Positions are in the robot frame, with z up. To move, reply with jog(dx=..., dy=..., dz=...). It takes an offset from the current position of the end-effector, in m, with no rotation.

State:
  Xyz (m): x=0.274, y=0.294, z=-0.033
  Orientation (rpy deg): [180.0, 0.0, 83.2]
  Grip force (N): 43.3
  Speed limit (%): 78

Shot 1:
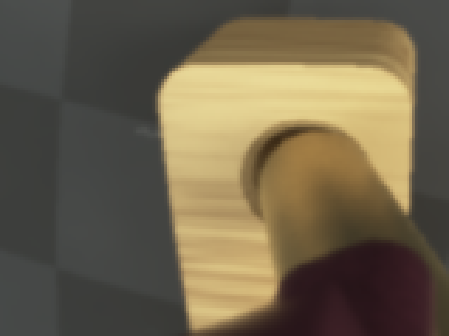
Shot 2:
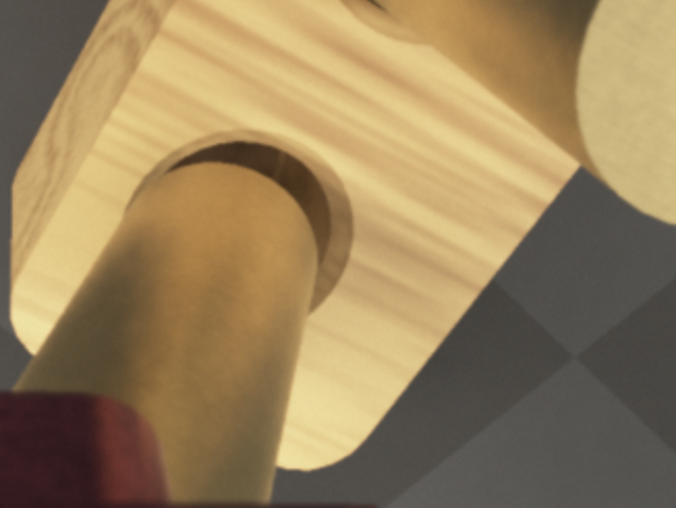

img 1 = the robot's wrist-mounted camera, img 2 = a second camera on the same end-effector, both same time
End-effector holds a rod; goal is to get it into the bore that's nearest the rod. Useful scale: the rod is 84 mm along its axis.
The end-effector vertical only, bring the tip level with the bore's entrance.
jog(dx=0.000, dy=0.000, dz=-0.004)

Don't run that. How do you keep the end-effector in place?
jog(dx=0.000, dy=0.000, dz=0.000)
